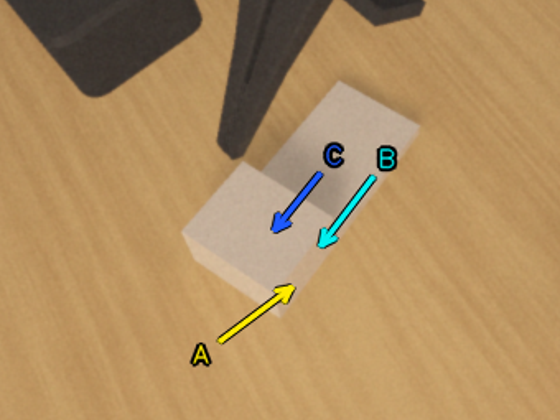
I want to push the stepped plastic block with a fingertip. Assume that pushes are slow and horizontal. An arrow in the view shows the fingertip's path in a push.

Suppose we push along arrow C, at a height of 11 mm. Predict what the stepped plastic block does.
It slides along with almost no turn.
